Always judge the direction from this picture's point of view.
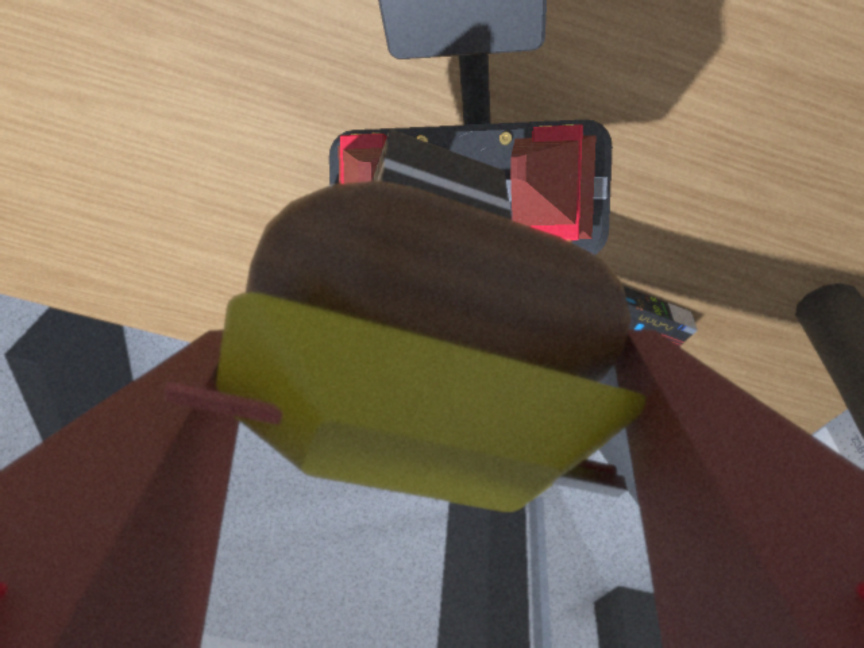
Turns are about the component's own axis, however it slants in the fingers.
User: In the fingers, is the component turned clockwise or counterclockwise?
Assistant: Clockwise
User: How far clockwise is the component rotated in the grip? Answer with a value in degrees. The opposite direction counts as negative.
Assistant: +21
